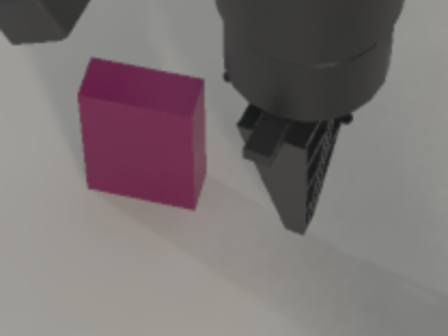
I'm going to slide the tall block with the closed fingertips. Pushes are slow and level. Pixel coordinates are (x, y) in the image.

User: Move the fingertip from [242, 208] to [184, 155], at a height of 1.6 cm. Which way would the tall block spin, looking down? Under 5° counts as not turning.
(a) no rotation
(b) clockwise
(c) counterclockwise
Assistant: c
